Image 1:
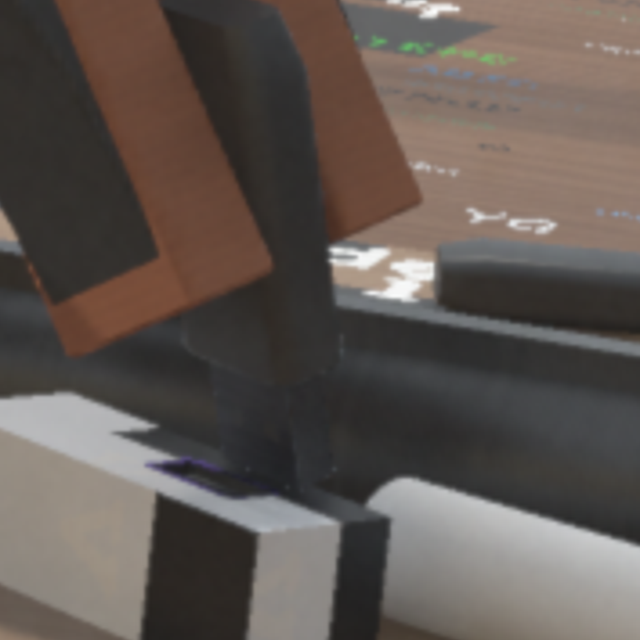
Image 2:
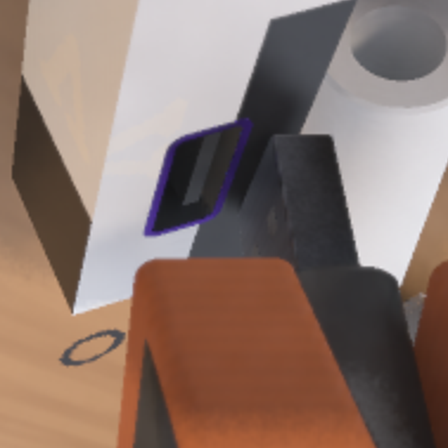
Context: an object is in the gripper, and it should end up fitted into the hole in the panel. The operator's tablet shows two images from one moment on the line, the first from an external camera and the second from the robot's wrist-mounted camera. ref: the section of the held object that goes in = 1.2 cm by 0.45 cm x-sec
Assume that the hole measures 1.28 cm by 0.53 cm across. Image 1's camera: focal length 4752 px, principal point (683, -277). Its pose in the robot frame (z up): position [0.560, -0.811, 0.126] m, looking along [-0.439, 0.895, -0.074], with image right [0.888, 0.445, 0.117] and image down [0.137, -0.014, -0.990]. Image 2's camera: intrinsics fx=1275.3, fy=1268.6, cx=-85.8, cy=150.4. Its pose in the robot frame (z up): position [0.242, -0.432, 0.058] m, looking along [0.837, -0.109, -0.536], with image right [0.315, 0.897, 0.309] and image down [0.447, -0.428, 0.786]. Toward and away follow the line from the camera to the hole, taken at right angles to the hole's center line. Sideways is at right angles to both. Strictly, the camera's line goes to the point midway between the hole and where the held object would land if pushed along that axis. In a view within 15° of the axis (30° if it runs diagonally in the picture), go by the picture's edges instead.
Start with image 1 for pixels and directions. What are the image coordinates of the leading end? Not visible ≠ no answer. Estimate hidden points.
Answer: (278, 467)

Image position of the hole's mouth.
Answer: (211, 479)

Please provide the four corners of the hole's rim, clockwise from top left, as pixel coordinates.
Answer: (148, 465), (191, 460), (275, 493), (232, 498)

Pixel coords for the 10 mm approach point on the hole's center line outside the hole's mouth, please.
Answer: (223, 377)

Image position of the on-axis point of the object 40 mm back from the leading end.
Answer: (228, 86)

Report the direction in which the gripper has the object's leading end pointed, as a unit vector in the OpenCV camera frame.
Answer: [0.09, 0.95, 0.30]

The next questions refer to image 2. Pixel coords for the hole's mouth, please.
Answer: (195, 181)

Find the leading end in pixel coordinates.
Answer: (282, 175)

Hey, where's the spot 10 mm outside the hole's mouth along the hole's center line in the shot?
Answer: (255, 293)

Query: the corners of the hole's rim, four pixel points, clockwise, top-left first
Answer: (176, 142), (244, 123), (211, 215), (150, 233)

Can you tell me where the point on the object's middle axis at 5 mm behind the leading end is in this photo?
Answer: (292, 232)

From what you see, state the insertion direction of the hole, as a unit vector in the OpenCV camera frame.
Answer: [-0.31, -0.79, 0.54]

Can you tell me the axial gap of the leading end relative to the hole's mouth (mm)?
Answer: 1 mm

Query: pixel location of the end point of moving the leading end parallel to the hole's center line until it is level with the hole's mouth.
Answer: (276, 166)

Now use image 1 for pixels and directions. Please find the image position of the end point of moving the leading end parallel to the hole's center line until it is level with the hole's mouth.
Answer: (277, 476)

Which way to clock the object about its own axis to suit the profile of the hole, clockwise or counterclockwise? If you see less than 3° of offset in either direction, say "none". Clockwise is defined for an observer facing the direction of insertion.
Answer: none

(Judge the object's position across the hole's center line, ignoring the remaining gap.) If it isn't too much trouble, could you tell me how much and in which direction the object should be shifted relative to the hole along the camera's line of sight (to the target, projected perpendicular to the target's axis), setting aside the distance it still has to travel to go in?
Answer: 4 mm toward the camera

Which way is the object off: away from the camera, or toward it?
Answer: away

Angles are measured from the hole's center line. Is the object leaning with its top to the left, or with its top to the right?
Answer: Top to the left

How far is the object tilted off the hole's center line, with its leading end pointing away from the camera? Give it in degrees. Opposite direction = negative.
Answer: 13

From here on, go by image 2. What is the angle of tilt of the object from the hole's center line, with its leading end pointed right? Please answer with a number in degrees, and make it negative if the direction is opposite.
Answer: 17

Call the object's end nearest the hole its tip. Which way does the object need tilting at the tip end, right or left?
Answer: Left
